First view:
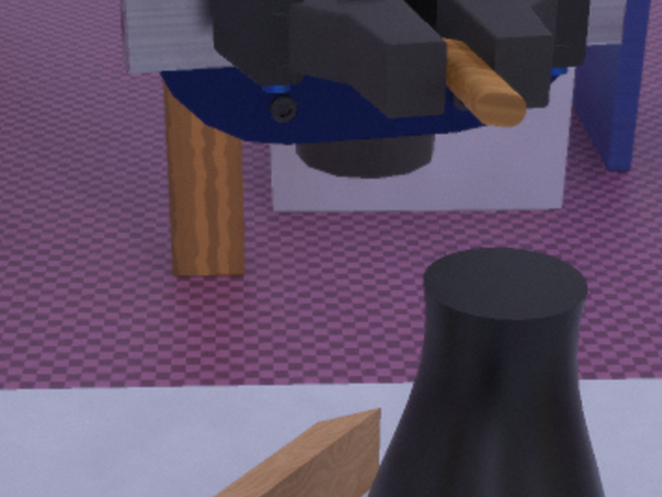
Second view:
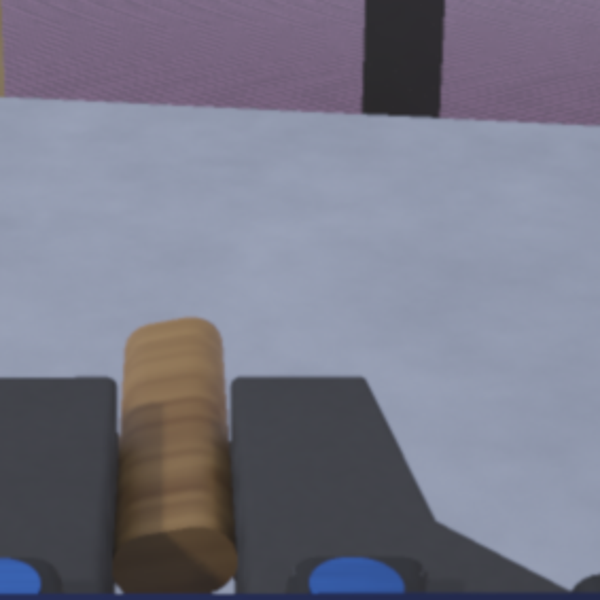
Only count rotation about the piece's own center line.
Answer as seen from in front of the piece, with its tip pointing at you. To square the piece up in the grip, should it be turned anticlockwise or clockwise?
anticlockwise
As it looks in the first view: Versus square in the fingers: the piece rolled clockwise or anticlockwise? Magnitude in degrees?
11° clockwise
